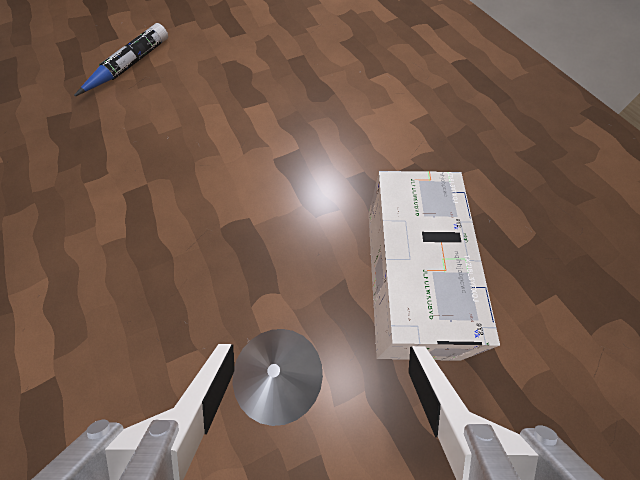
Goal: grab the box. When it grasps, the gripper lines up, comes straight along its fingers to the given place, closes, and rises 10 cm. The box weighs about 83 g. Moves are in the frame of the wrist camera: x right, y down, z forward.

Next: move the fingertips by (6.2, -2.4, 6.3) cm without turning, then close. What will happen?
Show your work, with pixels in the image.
Open fingertips: (371, 276) and (488, 277)
Their height above the table: 5.3 cm
Way in: clear.
The fingers overlap it by 0.7 cm from their tips.
Width at the pads: 5.4 cm
Once gripped, the pads press on it head-on.
Weight: about 83 g
Center of mass: (419, 264)
The pads can hold that.
Answer: It's held firmly, and lifts cleanly.
